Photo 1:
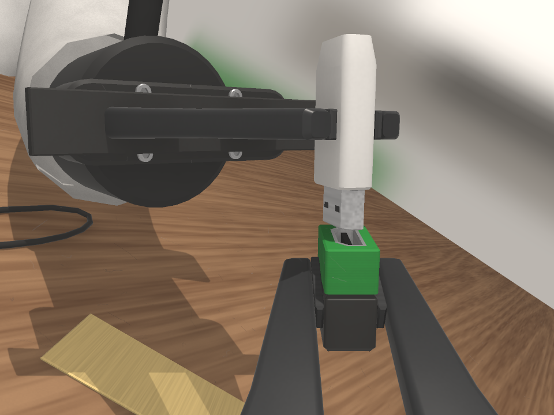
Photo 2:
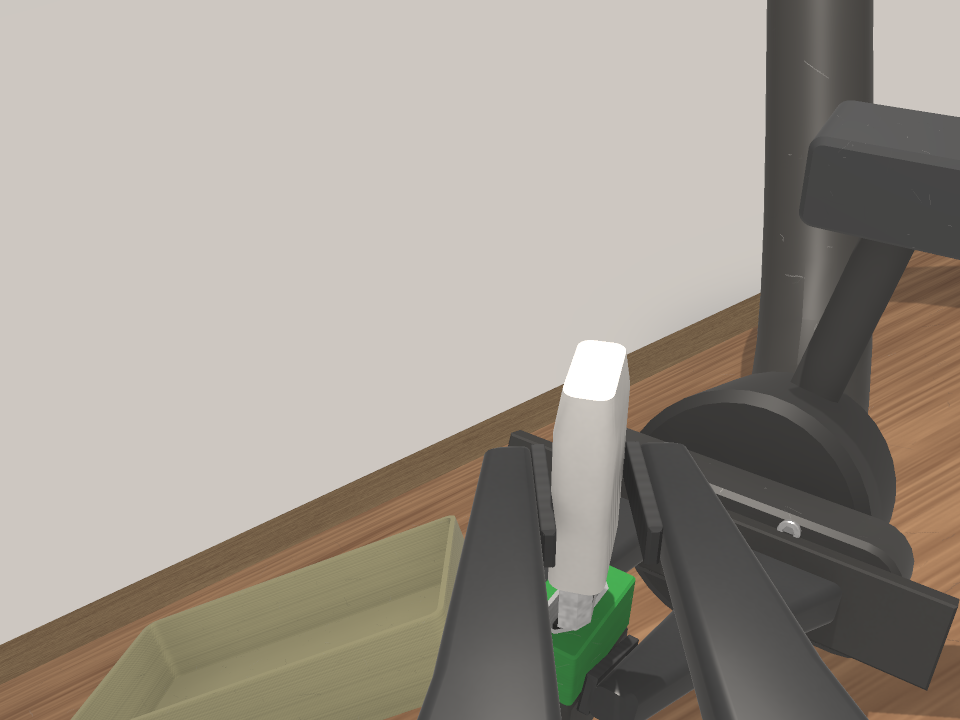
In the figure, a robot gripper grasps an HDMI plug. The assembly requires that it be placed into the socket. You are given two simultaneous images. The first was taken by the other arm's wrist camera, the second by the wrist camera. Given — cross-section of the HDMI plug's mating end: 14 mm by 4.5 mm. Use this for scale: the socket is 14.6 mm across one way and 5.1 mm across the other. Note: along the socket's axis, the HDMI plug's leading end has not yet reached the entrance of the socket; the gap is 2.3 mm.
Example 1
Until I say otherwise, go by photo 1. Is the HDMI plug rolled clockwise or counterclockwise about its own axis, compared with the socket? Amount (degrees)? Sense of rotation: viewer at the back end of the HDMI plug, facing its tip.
counterclockwise, 18°
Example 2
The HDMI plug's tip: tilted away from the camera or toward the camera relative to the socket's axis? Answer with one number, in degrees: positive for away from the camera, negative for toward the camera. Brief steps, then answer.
If it were straight, the HDMI plug would be seen about 75° from end-on
It's seen about 79° from end-on
Its back end leans 79 - 75 = 4° away from the camera, so its tip points toward the camera
Answer: -4
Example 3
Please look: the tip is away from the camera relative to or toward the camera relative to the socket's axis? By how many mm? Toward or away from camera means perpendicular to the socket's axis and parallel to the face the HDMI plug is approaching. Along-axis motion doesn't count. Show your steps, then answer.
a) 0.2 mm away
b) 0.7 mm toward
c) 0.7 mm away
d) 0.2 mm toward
Photo 1: tip at (340, 224), socket at (346, 235)
Photo 2: tip at (581, 595), socket at (574, 599)
Let g be the gap along the axis, d the offset away from photo 1's camera, and s the offset to the right in photo 1
s ≈ -1.6 mm
In photo 1 it looks 2.5 mm out along the axis: 0.96 g + 0.28 d = 2.5
In photo 2 it looks 0.7 mm out along the axis: 0.72 g - 0.59 d + 0.36 s = 0.7
Solving: g = 2.4 mm, d = 0.7 mm
Answer: c
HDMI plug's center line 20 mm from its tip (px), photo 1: (342, 137)
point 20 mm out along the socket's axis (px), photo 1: (349, 148)
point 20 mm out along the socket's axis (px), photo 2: (586, 496)
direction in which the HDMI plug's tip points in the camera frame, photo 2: [0.02, 0.84, 0.54]
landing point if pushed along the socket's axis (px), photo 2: (579, 607)
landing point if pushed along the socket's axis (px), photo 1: (340, 234)
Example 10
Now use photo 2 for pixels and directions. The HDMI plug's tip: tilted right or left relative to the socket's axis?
right
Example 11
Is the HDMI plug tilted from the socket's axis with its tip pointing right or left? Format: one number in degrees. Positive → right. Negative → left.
2
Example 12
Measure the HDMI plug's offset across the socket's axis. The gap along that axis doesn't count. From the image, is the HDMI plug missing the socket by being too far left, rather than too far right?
No
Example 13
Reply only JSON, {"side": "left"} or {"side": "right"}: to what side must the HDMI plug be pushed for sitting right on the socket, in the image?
{"side": "left"}
